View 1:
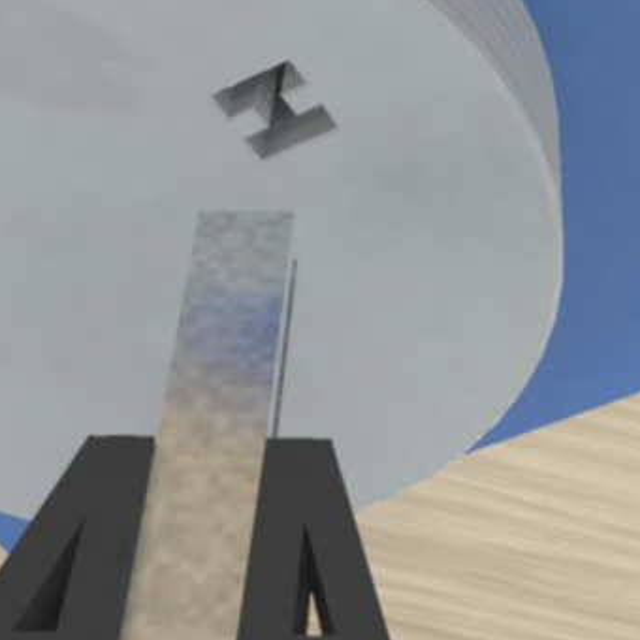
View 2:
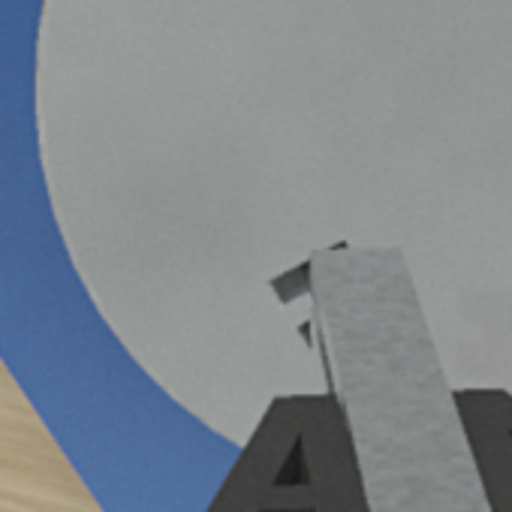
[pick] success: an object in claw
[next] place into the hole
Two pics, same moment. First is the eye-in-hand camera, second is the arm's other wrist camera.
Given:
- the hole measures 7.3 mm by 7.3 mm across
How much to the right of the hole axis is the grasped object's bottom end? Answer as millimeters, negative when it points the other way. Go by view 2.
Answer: 2.3
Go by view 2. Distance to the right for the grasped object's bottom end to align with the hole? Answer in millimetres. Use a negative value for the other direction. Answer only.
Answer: -2.3
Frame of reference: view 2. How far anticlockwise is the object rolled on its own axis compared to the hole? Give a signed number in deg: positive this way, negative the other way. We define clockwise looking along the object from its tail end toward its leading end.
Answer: -28.9
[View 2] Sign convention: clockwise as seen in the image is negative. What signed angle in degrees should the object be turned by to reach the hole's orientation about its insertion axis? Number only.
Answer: 28.9
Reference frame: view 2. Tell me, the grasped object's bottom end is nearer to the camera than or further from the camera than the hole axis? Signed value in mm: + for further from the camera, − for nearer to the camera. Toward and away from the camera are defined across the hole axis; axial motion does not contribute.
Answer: -4.2
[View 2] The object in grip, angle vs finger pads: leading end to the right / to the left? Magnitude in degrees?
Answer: 0.4° right
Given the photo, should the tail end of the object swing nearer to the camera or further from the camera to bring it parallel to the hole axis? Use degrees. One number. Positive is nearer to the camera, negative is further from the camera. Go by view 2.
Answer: 0.3
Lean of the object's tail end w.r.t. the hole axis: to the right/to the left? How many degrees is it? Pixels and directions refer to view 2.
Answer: 0.5° left
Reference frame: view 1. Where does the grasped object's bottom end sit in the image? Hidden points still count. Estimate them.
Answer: (250, 247)
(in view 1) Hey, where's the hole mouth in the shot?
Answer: (274, 113)
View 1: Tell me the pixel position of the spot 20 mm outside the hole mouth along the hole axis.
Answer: (248, 282)
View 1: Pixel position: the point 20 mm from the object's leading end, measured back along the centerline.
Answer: (222, 437)
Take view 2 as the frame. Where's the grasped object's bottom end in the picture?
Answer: (355, 290)
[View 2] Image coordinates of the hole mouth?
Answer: (327, 296)
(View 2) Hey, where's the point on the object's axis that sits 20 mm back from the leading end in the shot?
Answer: (383, 394)
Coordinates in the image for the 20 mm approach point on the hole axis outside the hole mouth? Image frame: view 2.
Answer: (352, 391)
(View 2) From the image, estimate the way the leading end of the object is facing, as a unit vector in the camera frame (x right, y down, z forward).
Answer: [-0.01, -0.38, 0.92]
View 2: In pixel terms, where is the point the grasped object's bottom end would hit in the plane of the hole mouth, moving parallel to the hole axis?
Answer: (341, 244)
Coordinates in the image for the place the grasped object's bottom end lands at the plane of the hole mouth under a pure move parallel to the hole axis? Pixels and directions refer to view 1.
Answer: (264, 159)
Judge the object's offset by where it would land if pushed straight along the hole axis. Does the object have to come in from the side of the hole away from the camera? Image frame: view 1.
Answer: Yes
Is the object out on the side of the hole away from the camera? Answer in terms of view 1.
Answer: Yes
